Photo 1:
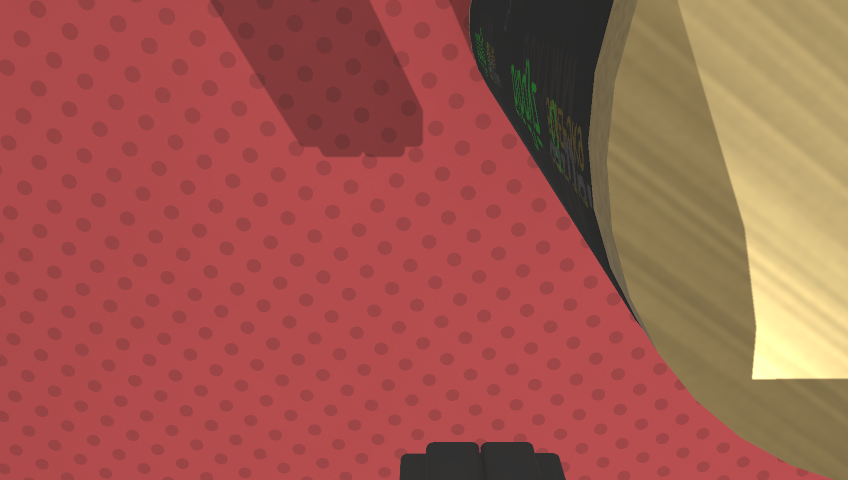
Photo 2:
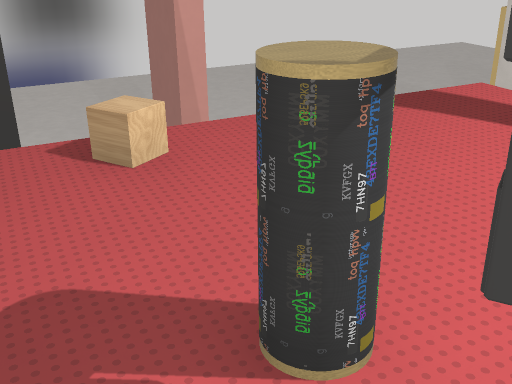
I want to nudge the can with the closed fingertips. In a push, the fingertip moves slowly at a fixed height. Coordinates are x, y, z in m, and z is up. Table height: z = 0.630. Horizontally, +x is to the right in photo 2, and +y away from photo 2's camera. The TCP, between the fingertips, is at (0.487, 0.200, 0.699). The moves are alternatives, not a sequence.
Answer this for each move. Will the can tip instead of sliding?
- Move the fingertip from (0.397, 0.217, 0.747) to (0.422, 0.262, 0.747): Yes
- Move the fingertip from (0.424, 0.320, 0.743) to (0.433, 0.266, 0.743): Yes
